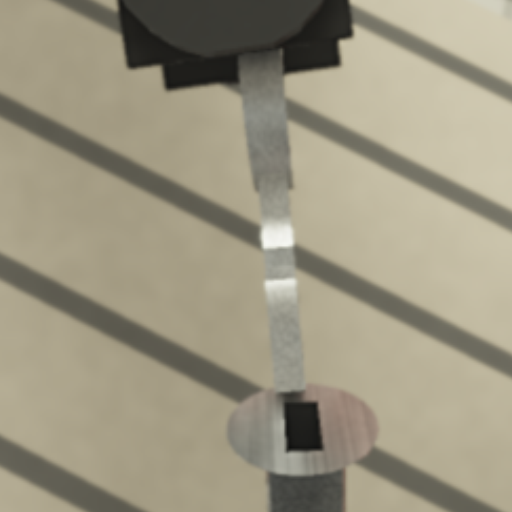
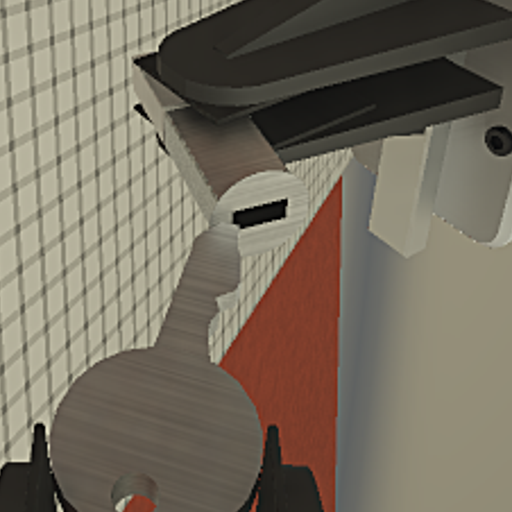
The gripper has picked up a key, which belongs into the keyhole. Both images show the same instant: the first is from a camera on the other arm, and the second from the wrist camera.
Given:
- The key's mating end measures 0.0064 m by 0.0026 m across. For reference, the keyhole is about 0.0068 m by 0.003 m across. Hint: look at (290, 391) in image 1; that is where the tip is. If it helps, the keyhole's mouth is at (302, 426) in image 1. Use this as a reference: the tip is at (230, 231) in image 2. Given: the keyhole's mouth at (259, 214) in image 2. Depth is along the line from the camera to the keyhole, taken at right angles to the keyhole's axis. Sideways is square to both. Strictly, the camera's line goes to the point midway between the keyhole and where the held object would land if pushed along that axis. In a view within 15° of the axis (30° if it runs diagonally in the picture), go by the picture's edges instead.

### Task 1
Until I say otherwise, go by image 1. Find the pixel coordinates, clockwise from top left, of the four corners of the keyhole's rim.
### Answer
(283, 402), (317, 401), (323, 451), (285, 453)
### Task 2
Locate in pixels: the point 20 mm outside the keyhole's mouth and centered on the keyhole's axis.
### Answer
(297, 195)
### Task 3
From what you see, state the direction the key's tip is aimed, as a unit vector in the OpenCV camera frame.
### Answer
[0.09, 0.96, -0.26]
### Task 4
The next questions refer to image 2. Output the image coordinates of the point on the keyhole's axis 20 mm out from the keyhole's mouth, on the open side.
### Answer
(343, 345)
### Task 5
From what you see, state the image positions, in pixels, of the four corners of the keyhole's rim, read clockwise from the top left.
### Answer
(232, 211), (287, 198), (286, 217), (231, 231)
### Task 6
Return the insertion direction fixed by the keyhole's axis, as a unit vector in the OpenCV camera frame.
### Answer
[-0.28, -0.49, 0.83]
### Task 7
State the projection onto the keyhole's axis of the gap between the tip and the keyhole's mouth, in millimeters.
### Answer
1
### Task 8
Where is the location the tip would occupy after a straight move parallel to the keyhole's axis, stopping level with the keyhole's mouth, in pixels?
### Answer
(227, 227)
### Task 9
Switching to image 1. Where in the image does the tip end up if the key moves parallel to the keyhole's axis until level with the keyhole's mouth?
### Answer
(290, 399)
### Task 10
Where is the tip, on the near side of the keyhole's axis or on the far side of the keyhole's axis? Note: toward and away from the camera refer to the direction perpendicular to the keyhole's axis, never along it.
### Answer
Far side
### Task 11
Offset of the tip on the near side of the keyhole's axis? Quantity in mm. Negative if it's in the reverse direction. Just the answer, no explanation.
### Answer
-4
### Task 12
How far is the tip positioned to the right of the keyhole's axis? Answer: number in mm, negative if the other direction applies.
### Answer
-1
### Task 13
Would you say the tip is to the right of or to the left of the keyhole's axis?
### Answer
Left
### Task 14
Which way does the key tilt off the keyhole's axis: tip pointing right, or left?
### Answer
Right
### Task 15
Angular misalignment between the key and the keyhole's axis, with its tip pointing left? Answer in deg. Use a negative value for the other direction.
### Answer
-3
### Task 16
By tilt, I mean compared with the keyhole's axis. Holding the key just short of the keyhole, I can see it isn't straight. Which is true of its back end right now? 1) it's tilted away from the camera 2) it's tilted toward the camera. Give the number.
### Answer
1
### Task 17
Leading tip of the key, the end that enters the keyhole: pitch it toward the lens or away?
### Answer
Away
